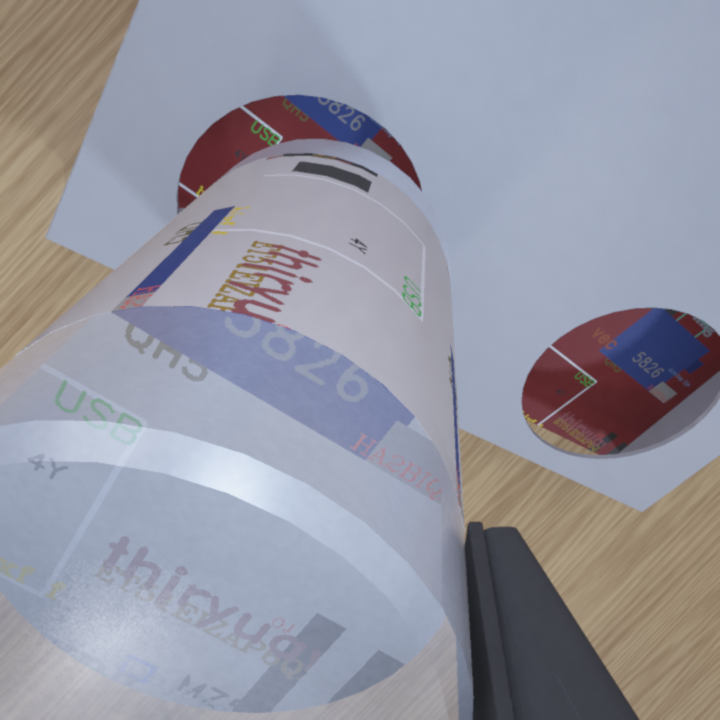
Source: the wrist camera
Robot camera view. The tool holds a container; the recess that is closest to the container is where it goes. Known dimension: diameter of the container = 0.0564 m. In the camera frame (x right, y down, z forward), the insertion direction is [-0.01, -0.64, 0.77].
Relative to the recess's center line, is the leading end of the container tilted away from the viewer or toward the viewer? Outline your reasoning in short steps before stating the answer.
If it were straight, the container would be seen about 33° from end-on
It's seen about 21° from end-on
Its tail end leans 33 - 21 = 12° toward the viewer, so its leading end points away from the viewer
So: away

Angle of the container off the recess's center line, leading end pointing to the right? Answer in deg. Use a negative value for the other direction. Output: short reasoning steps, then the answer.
Leading end at [320, 268]
50 mm back along its center line: [277, 374]
If it were straight, that would be at [311, 430]
The difference has a component of 38.8 px to the left
At about 6.13 px/mm, that's 38.8 / 6.13 = 6.3 mm
Its tail end leans asin(6.3 / 50) = 7° that way, so its leading end points to the right
So: 7

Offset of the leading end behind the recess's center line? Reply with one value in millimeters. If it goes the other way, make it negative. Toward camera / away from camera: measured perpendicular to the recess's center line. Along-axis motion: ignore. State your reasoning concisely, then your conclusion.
Leading end at [320, 268], recess at [301, 217]
Gap along the axis ≈ 17.9 mm
Pushed straight in, it lands at [322, 228]
Its miss has a component of 8.1 px away from the viewer
Scale that way ≈ 3.72 px/mm
Offset = 8.1 / 3.72 = 2.2 mm
So: 2.2

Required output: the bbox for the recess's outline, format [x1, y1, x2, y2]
[176, 95, 424, 316]

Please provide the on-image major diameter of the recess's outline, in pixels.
248

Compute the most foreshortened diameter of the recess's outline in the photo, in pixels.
220

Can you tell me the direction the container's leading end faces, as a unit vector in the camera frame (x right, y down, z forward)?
[0.09, -0.45, 0.89]
